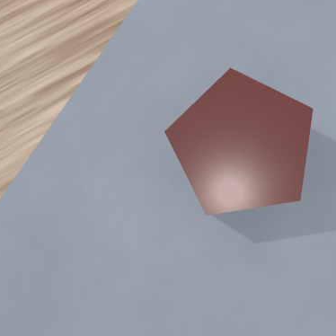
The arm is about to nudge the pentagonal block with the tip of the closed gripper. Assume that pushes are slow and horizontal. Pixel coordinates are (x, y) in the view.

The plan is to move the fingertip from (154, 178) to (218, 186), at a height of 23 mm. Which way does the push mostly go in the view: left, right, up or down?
right

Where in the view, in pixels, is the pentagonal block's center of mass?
(241, 148)

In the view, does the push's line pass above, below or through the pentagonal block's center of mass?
Below it

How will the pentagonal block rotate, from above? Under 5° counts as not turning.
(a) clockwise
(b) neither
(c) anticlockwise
c
